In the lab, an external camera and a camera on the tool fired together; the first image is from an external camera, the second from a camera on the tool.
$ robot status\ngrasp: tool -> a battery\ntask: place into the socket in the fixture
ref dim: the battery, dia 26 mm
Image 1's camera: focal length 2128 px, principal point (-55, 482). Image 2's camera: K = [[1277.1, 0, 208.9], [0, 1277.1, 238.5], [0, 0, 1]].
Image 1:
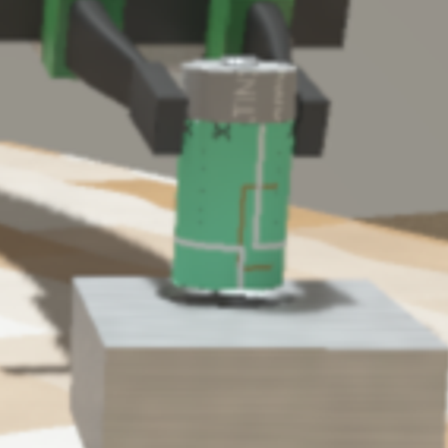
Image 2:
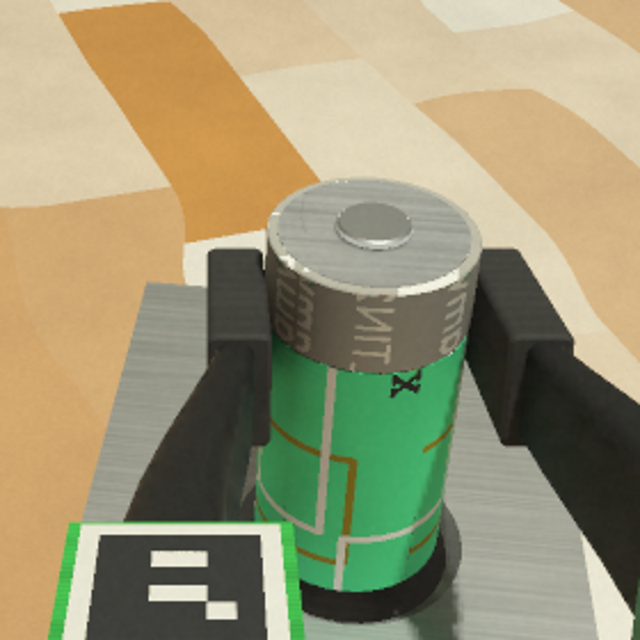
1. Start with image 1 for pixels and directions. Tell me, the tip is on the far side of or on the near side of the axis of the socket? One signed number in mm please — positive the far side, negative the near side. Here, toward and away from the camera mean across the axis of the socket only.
+0.5
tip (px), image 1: (227, 282)
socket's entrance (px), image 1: (225, 295)
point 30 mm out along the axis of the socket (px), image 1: (231, 166)
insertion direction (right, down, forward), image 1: [-0.01, 0.96, 0.27]
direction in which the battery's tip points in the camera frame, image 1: [-0.02, 0.96, 0.27]
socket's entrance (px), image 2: (347, 534)
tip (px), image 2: (345, 522)
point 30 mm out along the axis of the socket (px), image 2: (365, 374)
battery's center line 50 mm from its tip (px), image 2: (374, 230)
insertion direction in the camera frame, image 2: [-0.02, 0.83, 0.56]
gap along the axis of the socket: 2.9 mm
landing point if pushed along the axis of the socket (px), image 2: (343, 536)
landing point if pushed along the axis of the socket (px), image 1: (227, 295)
